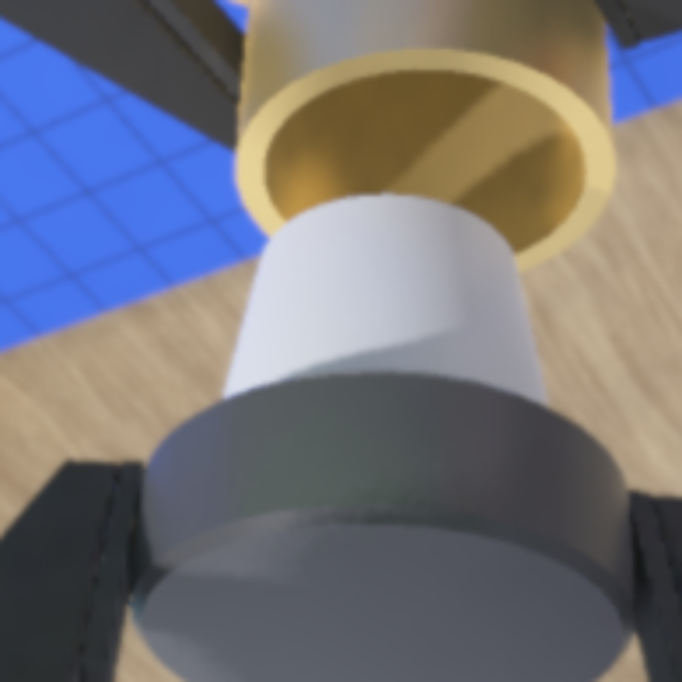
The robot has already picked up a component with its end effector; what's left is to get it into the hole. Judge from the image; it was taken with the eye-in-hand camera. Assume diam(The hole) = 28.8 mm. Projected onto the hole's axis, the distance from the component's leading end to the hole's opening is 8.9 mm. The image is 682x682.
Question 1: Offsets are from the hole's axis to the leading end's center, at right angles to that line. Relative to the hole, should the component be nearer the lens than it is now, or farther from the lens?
Nearer
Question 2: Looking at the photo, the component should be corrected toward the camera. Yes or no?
Yes
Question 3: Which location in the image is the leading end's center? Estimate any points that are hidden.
(387,274)
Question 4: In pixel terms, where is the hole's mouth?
(423,178)
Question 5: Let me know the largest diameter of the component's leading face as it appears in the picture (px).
256
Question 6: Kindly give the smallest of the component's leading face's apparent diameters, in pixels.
150
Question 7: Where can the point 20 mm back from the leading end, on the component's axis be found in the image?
(383,471)
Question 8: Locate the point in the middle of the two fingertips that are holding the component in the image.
(381,504)
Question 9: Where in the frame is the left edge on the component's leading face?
(260,272)
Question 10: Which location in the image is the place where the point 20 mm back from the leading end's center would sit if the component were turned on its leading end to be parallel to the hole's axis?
(383,471)
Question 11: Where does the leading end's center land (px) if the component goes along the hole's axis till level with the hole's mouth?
(389,194)
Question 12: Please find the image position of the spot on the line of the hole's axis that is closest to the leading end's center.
(422,258)
